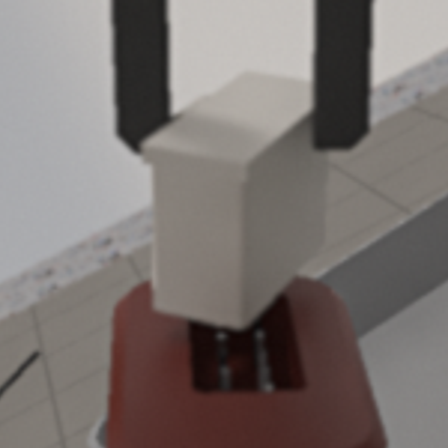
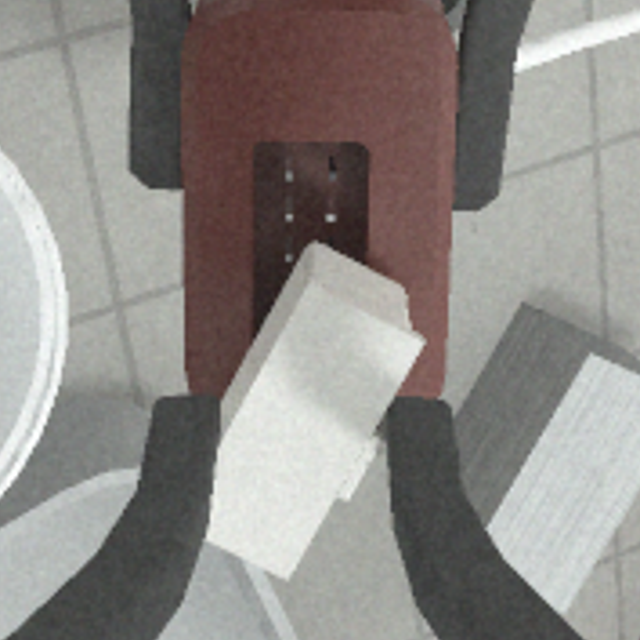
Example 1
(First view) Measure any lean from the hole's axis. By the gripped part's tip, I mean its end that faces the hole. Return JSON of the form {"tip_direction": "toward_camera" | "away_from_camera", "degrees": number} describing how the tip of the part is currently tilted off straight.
{"tip_direction": "away_from_camera", "degrees": 4}

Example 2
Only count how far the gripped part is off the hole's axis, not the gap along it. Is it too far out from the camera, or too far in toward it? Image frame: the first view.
Too far out from the camera, 9.7 mm.

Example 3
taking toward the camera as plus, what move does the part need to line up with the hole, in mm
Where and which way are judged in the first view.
+9.7 mm

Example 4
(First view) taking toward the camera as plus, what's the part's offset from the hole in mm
-9.7 mm

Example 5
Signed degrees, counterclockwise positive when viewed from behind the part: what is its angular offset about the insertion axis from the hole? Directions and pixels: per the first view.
-27

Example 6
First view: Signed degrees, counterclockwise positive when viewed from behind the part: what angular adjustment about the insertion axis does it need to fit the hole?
+27

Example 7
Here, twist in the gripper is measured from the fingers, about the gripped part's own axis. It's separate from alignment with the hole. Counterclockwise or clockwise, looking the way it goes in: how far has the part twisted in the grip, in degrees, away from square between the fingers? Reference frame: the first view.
clockwise, 27 degrees

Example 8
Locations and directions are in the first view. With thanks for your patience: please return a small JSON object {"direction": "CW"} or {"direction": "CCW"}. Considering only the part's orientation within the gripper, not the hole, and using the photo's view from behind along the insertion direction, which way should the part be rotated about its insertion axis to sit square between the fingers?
{"direction": "CCW"}
